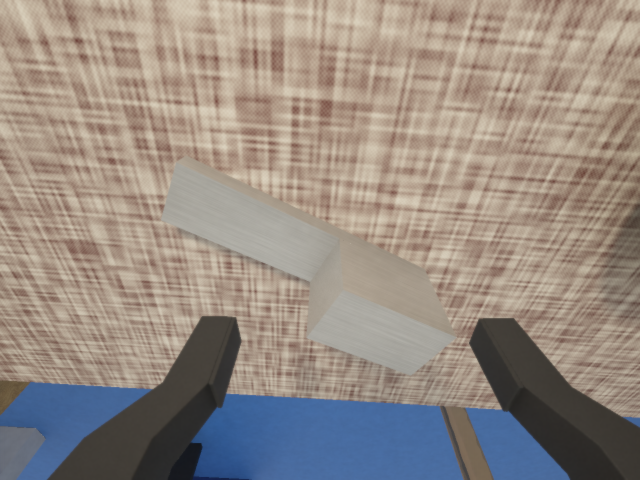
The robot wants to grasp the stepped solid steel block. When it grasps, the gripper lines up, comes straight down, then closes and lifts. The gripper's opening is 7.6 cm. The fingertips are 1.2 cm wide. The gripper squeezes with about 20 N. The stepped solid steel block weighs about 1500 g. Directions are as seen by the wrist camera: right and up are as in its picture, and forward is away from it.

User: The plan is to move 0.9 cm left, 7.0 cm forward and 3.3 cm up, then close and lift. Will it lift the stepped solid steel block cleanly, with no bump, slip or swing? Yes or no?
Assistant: No
